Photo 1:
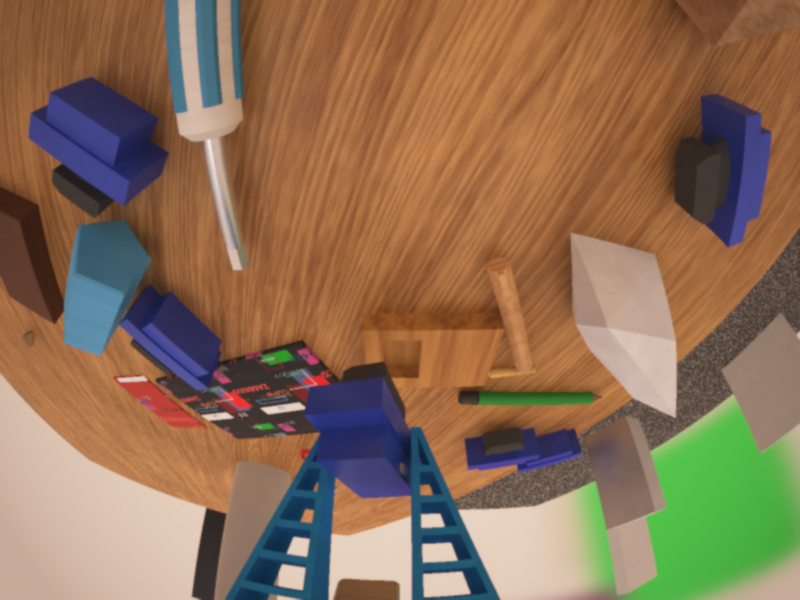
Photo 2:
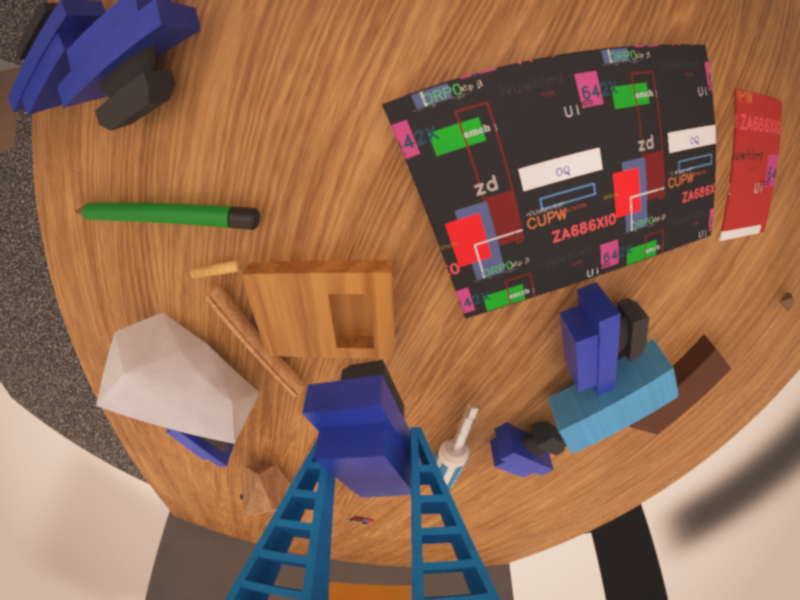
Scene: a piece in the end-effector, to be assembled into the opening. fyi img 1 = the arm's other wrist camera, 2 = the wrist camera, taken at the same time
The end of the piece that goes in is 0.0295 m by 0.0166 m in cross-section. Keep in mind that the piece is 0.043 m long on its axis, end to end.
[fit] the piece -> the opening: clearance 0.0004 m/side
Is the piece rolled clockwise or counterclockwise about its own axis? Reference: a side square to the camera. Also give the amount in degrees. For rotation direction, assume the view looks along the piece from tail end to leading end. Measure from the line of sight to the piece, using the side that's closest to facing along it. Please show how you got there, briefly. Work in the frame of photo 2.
Across its leading end, its midline runs from (361, 381) to (390, 376)
Square to the camera, that would run from (360, 378) to (391, 380)
So it's rolled about 20° counterclockwise
Answer: counterclockwise, 20°

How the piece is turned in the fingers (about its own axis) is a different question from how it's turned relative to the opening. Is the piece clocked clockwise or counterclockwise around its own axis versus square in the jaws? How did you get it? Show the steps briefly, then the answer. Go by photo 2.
Across its leading end, its midline runs from (361, 381) to (390, 376)
Square in the fingers, that would run from (360, 378) to (391, 379)
So it's rolled about 15° counterclockwise
Answer: counterclockwise

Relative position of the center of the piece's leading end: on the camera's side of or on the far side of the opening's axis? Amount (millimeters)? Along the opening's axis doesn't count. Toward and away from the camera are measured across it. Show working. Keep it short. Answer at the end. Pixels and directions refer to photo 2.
Photo 2: leading end at (375, 379), opening at (352, 322)
Photo 1: leading end at (376, 380), opening at (402, 360)
Let g be the gap along the axis, d the offset away from photo 2's camera, and s the offset to the right in photo 2
s ≈ 12.6 mm
In photo 2 it looks 20.9 mm out along the axis: 0.65 g + 0.76 d - 0.05 s = 20.9
In photo 1 it looks 8.2 mm out along the axis: 0.81 g - 0.58 d - 0.1 s = 8.2
Solving: g = 19.8 mm, d = 11.4 mm
Answer: far side, 11.4 mm

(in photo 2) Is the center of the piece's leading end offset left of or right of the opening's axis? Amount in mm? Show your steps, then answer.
Leading end at (375, 379), opening at (352, 322)
Gap along the axis ≈ 19.9 mm
Pushed straight in, it lands at (378, 345)
Its miss has a component of 28.7 px right
Scale that way ≈ 2.28 px/mm
Offset = 28.7 / 2.28 = 12.6 mm
Answer: right, 12.6 mm

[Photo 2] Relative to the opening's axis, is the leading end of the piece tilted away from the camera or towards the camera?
towards

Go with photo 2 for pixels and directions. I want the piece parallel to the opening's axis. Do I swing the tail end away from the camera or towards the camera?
towards

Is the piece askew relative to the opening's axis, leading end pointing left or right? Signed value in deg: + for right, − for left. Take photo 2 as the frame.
-1

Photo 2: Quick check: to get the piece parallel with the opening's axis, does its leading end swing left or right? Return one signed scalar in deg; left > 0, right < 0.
-1

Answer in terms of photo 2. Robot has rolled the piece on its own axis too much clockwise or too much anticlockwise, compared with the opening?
anticlockwise

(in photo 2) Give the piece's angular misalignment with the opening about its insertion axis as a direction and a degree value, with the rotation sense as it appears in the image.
anticlockwise 15 deg
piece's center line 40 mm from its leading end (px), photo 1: (371, 472)
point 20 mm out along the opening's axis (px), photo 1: (402, 397)
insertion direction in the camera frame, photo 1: [0.00, -0.69, 0.73]
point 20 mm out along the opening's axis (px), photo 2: (346, 356)
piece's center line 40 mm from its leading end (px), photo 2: (370, 471)
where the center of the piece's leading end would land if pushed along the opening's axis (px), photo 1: (378, 343)
